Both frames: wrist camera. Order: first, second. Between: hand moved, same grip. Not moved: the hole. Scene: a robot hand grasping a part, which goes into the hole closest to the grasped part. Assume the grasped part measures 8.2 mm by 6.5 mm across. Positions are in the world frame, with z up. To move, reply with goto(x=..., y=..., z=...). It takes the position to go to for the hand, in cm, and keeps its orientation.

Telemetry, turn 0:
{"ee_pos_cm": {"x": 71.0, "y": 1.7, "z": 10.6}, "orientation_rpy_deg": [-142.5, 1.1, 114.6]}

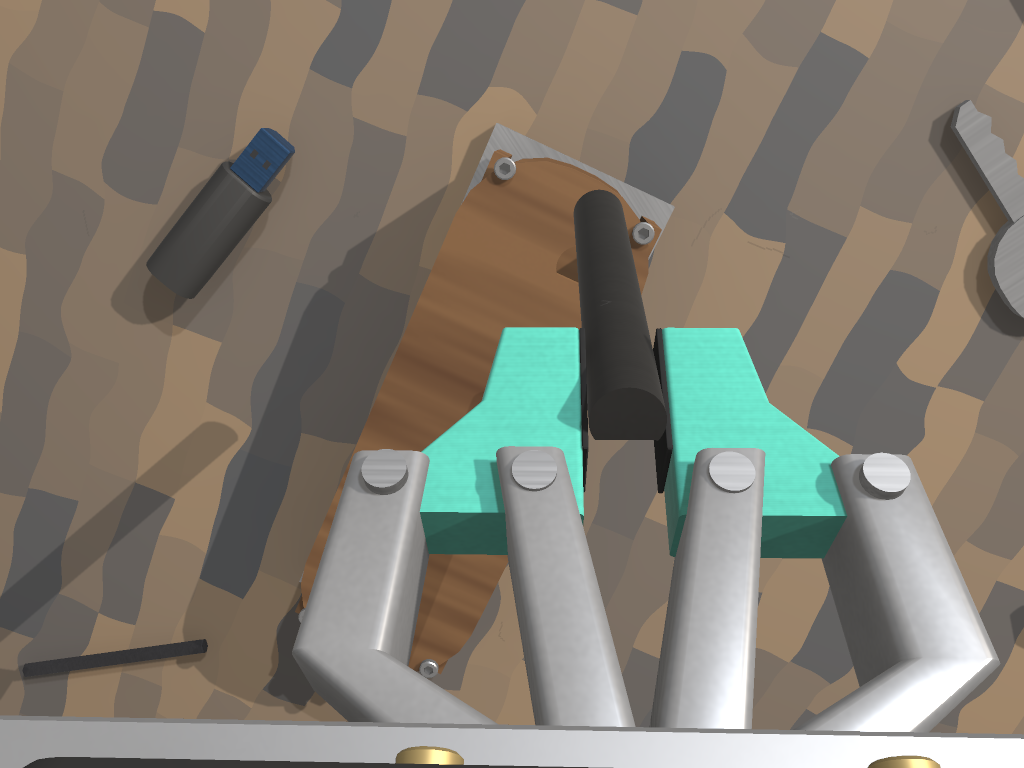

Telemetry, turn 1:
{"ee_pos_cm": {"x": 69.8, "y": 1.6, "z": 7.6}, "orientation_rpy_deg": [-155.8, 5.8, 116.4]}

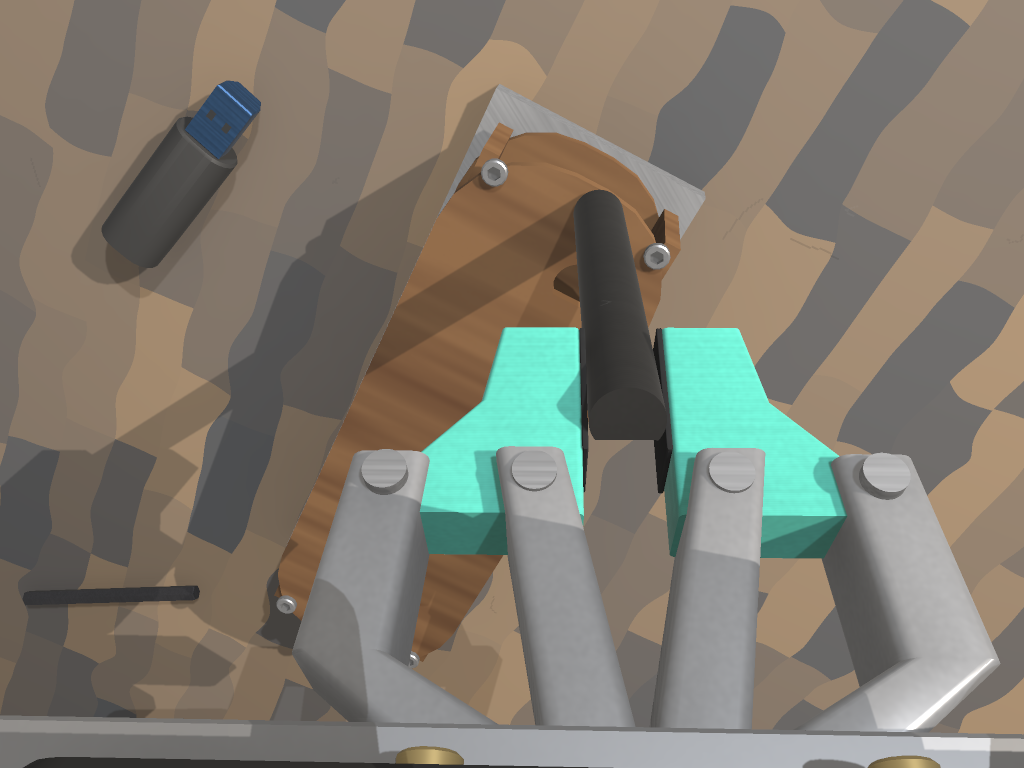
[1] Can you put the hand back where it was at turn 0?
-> goto(x=71.0, y=1.7, z=10.6)

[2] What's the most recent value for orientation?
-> [-155.8, 5.8, 116.4]
